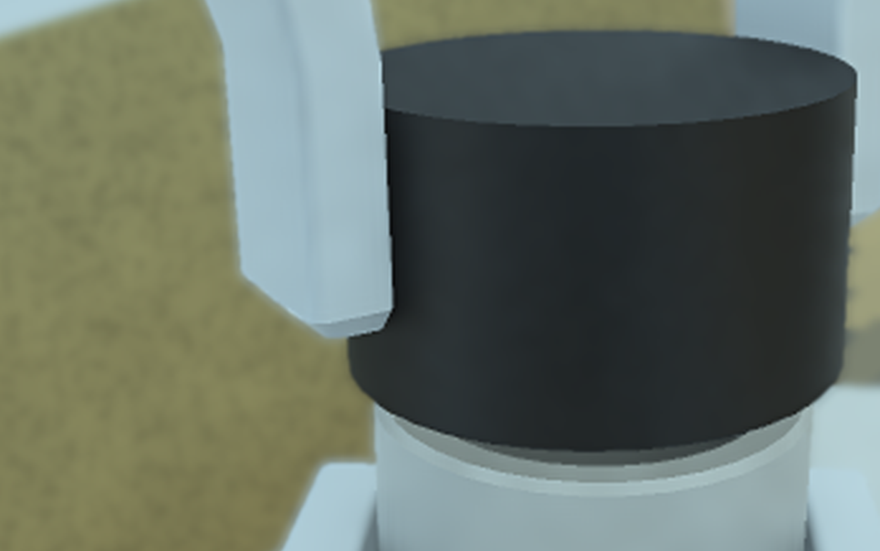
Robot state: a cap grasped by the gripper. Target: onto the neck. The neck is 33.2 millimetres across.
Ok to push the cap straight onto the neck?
No. Tilt the cap's rear end 2.7° closer to the camera, pivoting on its leading end. Then guide it straight on.

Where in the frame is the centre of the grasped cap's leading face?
x=596, y=352

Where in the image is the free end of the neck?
x=594, y=382

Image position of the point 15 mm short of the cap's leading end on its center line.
x=595, y=157

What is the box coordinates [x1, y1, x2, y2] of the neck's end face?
[384, 305, 804, 482]

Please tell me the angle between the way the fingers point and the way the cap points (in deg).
0.5

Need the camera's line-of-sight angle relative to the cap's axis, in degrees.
69.3

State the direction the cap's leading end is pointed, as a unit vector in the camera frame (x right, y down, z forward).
[0.00, 0.95, 0.30]

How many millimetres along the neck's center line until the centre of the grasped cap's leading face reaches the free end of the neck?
3 mm

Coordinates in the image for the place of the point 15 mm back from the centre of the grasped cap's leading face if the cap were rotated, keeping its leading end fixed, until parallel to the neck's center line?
x=600, y=160

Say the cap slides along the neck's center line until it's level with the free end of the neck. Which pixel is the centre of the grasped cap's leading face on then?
x=595, y=382
